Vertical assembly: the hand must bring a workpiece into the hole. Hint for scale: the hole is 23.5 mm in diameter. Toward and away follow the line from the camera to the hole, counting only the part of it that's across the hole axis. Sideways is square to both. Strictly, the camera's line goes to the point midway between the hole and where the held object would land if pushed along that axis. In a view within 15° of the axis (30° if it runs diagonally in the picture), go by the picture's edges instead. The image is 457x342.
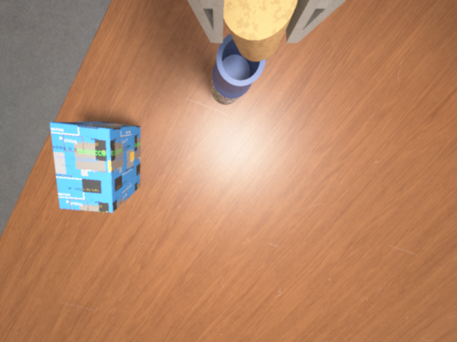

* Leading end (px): (258, 36)
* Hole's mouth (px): (241, 59)
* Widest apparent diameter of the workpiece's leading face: 52 px
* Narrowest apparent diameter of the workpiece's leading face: 43 px
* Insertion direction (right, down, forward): [-0.04, -0.28, 0.96]
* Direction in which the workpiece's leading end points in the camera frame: [0.18, -0.29, 0.94]
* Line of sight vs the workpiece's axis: 18°
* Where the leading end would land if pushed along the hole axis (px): (247, 55)
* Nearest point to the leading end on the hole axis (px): (249, 41)

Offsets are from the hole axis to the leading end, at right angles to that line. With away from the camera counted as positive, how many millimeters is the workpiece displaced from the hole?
3.6 mm

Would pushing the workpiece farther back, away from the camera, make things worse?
Yes

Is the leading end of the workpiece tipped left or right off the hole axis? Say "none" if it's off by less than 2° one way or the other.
Right

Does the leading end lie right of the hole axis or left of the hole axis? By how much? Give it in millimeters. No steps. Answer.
2.3 mm right

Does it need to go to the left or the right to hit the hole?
left

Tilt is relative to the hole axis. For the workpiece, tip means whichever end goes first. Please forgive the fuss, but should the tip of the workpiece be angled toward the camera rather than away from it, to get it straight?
Yes

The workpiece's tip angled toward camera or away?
away
